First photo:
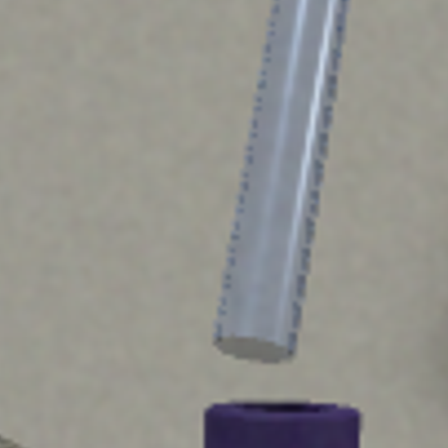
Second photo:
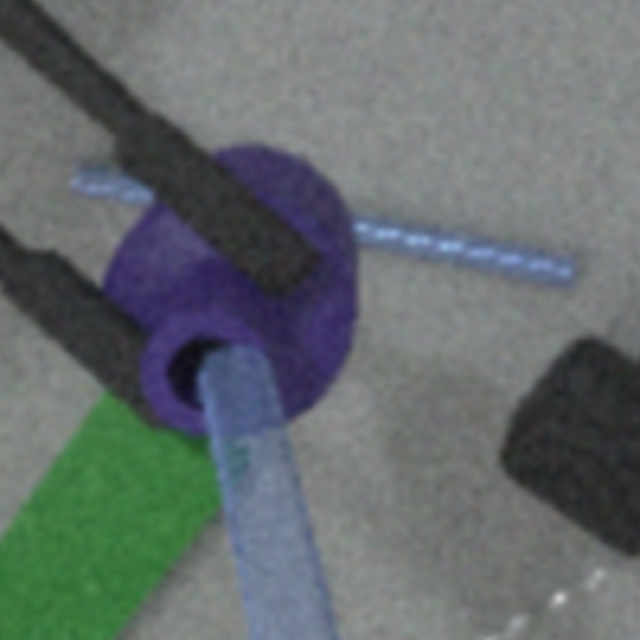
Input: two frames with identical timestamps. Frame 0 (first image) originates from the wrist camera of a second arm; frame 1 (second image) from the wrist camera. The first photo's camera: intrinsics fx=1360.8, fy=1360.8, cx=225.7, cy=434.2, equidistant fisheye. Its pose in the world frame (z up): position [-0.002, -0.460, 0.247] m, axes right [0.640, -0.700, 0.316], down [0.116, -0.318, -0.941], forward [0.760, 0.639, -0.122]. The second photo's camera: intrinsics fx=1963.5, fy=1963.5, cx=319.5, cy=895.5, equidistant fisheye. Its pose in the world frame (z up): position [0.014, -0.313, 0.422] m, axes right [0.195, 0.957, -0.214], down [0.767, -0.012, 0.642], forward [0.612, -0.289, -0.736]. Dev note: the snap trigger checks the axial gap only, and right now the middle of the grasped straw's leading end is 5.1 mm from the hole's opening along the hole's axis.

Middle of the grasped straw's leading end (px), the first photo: [253, 349]
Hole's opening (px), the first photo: [283, 407]
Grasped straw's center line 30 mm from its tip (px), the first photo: [300, 65]
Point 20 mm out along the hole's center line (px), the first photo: [287, 187]
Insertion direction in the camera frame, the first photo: [-0.02, 0.99, 0.11]
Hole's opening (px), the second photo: [206, 374]
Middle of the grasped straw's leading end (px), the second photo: [235, 376]
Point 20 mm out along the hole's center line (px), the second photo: [191, 417]
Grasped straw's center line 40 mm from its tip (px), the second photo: [287, 604]
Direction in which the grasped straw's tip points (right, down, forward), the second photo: [-0.15, -0.71, 0.68]
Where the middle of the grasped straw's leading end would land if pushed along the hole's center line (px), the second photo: [238, 366]
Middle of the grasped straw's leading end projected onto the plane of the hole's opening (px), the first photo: [252, 405]
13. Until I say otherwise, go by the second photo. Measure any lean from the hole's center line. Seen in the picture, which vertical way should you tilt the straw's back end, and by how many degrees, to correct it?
Up, 18°
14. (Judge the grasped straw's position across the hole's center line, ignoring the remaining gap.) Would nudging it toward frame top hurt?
Yes
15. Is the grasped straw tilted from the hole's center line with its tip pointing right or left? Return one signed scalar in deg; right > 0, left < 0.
-10
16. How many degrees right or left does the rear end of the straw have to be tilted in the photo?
10° left.
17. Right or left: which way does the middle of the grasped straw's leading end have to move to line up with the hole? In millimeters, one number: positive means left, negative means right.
3.4
